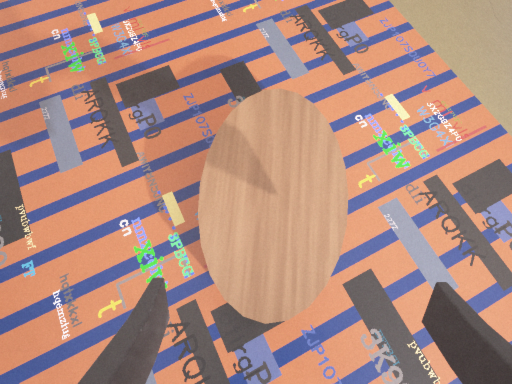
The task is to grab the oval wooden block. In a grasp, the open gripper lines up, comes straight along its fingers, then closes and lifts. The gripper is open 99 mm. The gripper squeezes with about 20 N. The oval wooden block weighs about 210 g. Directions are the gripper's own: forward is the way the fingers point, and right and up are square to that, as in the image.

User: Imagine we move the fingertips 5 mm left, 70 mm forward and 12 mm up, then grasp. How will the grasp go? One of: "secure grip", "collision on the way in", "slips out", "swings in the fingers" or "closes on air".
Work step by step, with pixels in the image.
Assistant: Open fingertips: (190, 190) and (360, 194)
Their height above the table: 39 mm
Way in: clear.
The fingers overlap it by 3 mm from their tips.
Width at the pads: 87 mm
Once gripped, the pads press on it about 5° from head-on.
Weight: about 210 g
Center of mass: (272, 198)
The pads can hold that.
Answer: secure grip
